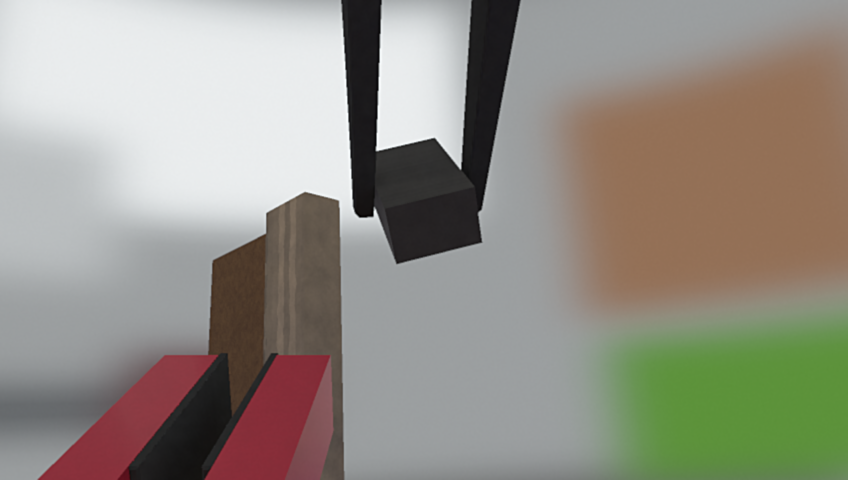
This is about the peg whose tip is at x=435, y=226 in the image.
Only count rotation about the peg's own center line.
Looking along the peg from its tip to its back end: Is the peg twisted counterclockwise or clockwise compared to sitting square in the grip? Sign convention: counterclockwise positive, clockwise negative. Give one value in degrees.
12.8
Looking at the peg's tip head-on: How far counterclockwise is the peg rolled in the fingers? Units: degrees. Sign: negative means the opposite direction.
12.8
